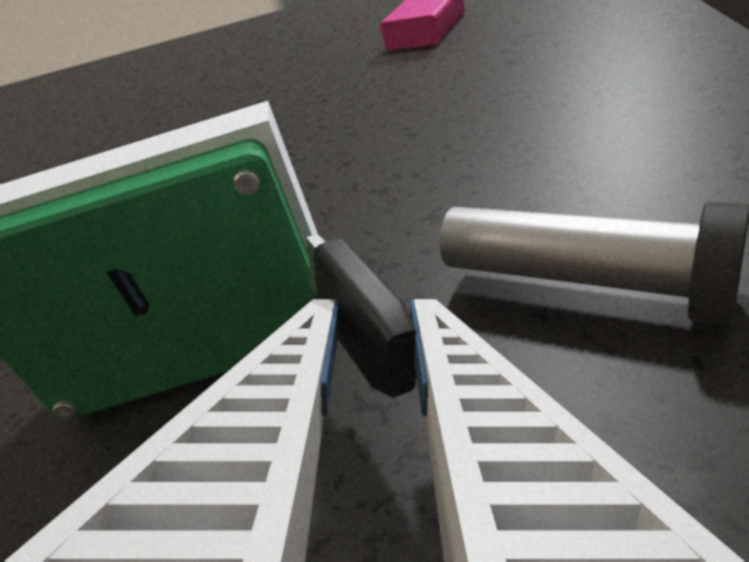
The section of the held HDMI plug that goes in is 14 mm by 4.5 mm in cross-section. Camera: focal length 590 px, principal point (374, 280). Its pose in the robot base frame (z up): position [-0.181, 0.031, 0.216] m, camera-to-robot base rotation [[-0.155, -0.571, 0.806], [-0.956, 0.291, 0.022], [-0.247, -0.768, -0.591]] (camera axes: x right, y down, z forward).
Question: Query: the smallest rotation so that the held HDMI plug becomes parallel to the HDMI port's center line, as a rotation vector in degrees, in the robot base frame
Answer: [0, 1, -17]

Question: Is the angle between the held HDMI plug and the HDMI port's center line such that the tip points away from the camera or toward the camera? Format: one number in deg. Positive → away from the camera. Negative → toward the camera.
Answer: 7

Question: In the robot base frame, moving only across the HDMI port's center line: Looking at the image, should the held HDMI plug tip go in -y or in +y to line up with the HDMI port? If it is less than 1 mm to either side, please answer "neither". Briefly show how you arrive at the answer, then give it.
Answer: Move right ≈ -43.1 mm, along [0.00, -0.89, -0.45]
Move away from the camera ≈ 15.8 mm, along [0.00, 0.45, -0.89]
y: -43.1 × -0.89 + 15.8 × 0.45 = 45.5 mm
Answer: +y

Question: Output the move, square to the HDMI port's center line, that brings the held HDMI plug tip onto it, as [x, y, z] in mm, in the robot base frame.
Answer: [0.0, 45.6, 5.3]

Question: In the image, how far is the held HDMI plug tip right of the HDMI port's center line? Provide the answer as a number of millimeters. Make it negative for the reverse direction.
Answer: 43.1

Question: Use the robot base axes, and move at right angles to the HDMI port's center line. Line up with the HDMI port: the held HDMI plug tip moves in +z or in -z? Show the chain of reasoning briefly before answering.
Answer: Move right ≈ -43.1 mm, along [0.00, -0.89, -0.45]
Move away from the camera ≈ 15.8 mm, along [0.00, 0.45, -0.89]
z: -43.1 × -0.45 + 15.8 × -0.89 = 5.3 mm
Answer: +z

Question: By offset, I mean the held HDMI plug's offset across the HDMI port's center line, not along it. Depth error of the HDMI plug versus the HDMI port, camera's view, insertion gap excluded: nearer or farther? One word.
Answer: nearer

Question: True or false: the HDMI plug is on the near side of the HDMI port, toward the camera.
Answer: True

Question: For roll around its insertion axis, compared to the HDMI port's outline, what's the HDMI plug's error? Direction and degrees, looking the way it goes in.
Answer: Clockwise 14°

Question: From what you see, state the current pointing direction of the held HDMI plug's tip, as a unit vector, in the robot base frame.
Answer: [0.95, 0.30, 0.02]
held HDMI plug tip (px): (317, 260)
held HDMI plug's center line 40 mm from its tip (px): (393, 353)
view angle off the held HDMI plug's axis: 35°
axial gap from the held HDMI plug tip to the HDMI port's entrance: 2.5 mm
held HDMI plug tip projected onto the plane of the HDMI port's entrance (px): (316, 254)
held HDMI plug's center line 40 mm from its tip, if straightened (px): (333, 375)
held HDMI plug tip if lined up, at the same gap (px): (128, 298)
